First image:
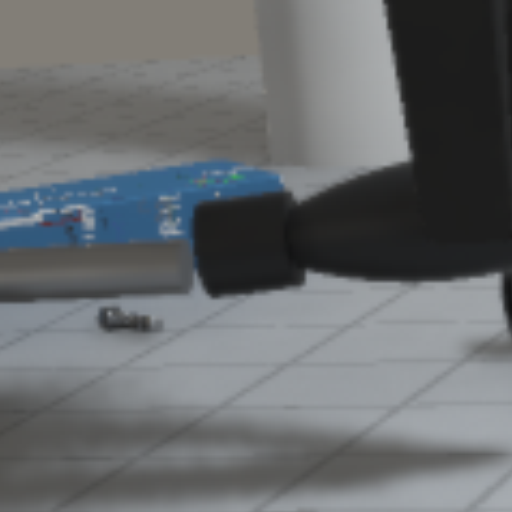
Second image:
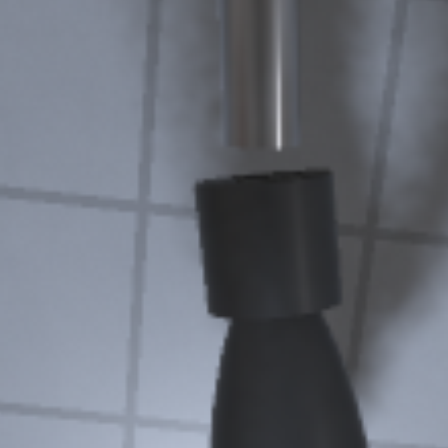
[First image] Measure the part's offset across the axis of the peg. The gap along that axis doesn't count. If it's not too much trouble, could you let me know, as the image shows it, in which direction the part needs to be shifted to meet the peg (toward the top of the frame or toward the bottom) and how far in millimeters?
Toward the bottom of the frame, 2 mm
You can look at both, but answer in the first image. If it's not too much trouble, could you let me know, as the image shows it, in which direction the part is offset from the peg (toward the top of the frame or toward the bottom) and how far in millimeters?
Toward the top of the frame, 2 mm
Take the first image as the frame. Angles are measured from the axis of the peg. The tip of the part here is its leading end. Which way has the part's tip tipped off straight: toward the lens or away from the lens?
Toward the lens, by 4°.
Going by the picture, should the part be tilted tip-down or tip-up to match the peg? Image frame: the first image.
tip-up
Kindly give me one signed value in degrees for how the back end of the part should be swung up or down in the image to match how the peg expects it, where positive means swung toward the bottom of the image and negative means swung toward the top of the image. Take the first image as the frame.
+5°
